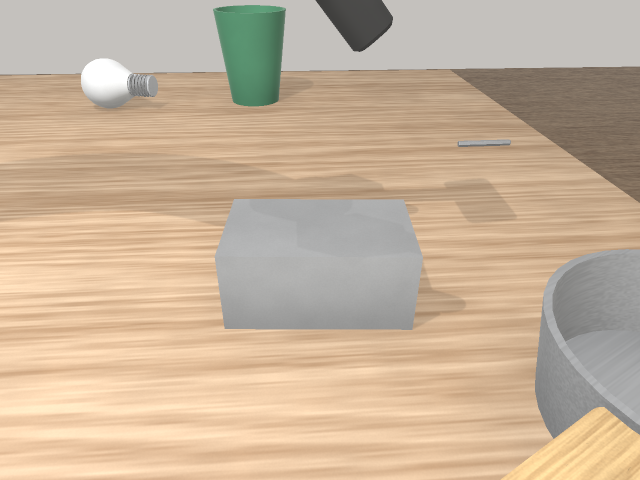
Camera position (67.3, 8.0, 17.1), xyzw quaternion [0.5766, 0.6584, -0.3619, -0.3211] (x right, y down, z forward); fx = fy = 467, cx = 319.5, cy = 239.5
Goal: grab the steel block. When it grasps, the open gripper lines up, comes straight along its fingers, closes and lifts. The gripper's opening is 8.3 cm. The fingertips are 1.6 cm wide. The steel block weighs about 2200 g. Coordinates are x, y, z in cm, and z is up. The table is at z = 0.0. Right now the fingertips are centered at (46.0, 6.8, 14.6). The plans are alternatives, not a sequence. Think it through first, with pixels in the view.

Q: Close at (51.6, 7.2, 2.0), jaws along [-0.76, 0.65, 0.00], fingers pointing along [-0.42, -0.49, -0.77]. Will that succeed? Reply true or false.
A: Open fingertips: (271, 386) and (402, 299)
Their height above the table: 2.0 cm
Way in: a finger hits the steel block at (420, 270).
Answer: false

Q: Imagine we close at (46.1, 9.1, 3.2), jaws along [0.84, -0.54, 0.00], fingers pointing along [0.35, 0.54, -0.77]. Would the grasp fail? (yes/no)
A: Open fingertips: (341, 288) and (427, 223)
Their height above the table: 3.2 cm
Way in: a finger hits the steel block at (301, 254).
Answer: yes
